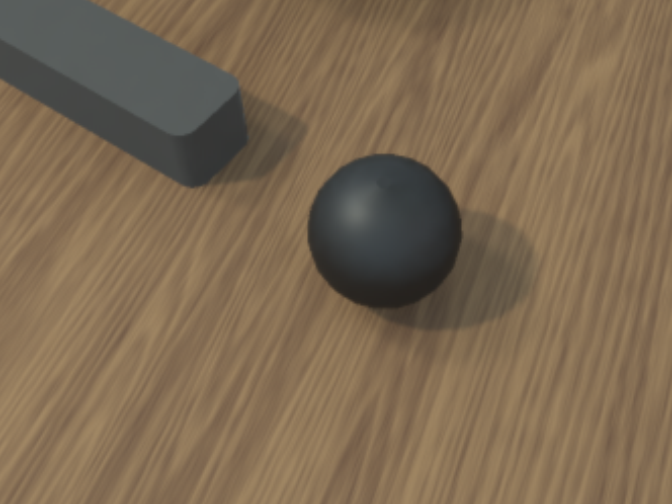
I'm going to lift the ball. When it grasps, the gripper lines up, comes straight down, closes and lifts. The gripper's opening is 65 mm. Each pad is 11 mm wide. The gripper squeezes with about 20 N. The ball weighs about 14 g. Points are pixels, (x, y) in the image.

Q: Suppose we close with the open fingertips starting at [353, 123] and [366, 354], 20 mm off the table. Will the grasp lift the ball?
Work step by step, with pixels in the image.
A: Way in: clear.
The fingers overlap it by 16 mm from their tips.
Width at the pads: 34 mm
Once gripped, the pads press on it about 10° from head-on.
Weight: about 14 g
Center of mass: [384, 231], 6 mm horizontally from the middle of where it's gripped
The pads can hold that.
Answer: Yes.
